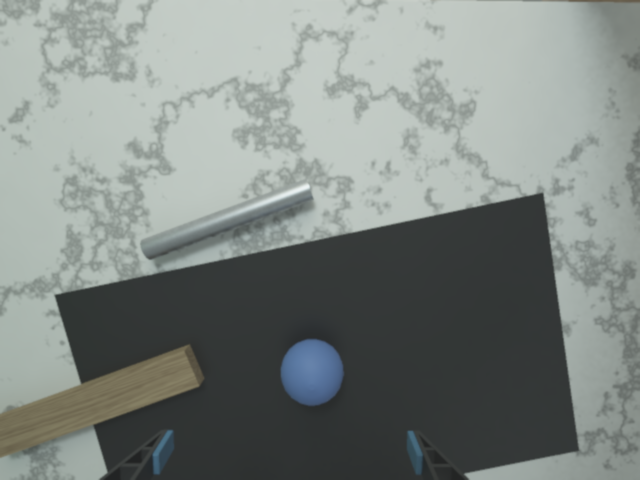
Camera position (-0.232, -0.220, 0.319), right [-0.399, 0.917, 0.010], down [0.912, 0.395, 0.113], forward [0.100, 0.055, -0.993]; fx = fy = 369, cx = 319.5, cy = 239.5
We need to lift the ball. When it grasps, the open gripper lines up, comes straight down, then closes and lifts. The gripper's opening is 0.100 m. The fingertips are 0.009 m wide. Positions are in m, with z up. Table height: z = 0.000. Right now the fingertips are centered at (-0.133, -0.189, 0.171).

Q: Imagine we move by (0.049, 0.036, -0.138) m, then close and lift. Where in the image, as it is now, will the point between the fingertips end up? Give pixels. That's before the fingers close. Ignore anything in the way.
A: (319, 397)

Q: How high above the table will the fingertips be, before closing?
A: 0.033 m

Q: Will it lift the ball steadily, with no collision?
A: No.
